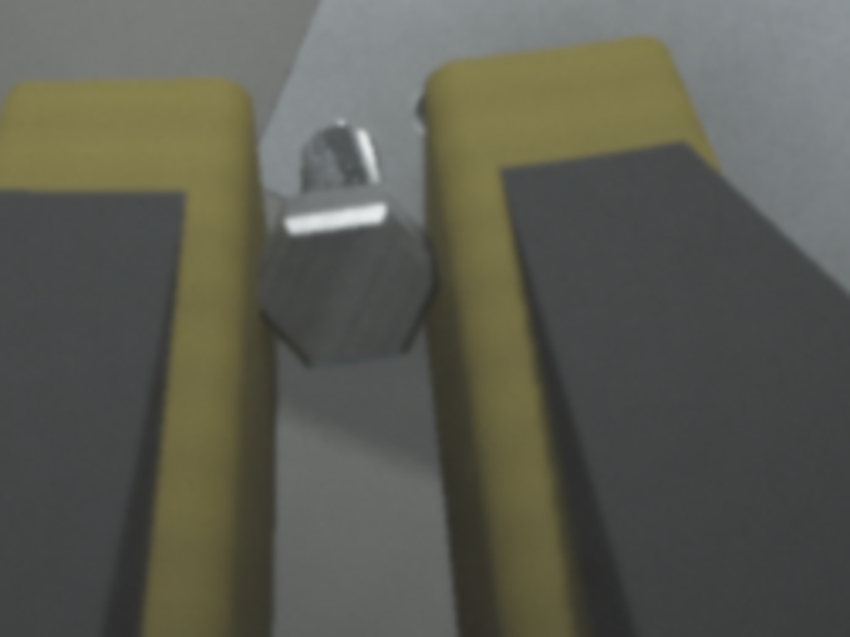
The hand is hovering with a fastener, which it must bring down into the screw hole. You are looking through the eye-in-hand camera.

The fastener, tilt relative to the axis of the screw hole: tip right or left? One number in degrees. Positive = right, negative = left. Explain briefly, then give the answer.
Tip at [339, 156]
20 mm back along its center line: [346, 285]
If it were straight, that would be at [223, 198]
The difference has a component of 117.3 px right
At about 26.75 px/mm, that's 117.3 / 26.75 = 4.4 mm
Its tail end leans asin(4.4 / 20) = 13° that way, so its tip points left
Answer: -13

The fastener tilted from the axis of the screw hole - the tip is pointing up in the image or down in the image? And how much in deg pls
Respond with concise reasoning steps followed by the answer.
Tip at [339, 156]
20 mm back along its center line: [346, 285]
If it were straight, that would be at [223, 198]
The difference has a component of 87.3 px down in the image
At about 25.59 px/mm, that's 87.3 / 25.59 = 3.4 mm
Its tail end leans asin(3.4 / 20) = 10° that way, so its tip points up in the image
Answer: up, 10 degrees
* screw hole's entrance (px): [440, 110]
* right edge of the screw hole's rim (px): [466, 108]
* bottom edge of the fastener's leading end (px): [340, 191]
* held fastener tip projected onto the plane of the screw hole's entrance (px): [442, 115]
